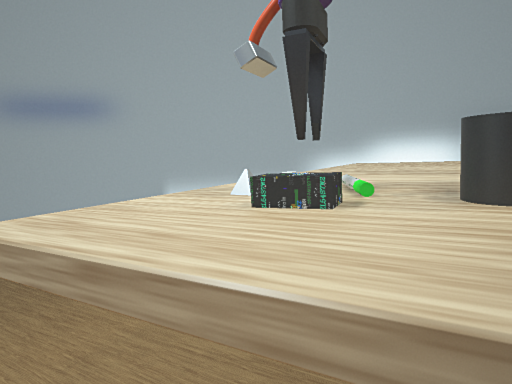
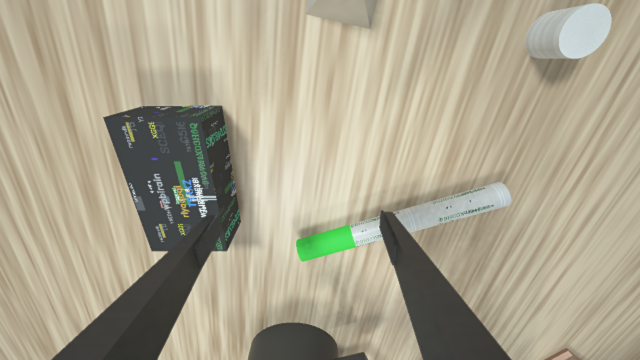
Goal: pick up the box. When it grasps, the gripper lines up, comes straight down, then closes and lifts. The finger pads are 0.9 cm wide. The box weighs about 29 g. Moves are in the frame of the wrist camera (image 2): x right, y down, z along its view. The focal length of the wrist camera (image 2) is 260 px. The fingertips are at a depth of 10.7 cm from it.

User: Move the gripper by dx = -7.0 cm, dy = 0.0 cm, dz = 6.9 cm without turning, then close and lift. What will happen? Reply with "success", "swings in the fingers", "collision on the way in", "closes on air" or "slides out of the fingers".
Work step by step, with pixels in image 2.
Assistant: Open fingertips: [156, 205] and [252, 203]
Their height above the table: 0.4 cm
Way in: clear.
The fingers overlap it by 2.7 cm from their tips.
Width at the pads: 4.5 cm
Once gripped, the pads press on it head-on.
Weight: about 29 g
Center of mass: [186, 180], 2.4 cm horizontally from the middle of where it's gripped
The pads can hold that.
Answer: success
